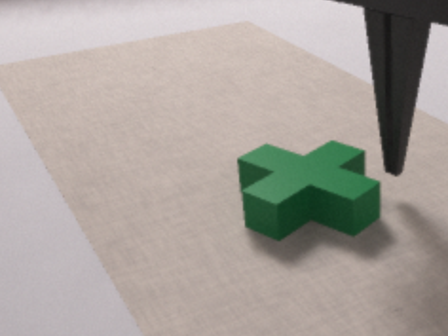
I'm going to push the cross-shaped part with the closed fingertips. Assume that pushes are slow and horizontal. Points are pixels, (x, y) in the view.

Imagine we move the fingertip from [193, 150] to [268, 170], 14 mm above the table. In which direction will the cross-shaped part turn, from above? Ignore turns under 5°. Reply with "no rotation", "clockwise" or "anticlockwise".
no rotation

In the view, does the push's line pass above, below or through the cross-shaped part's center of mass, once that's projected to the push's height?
Through it

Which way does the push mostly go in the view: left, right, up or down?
right
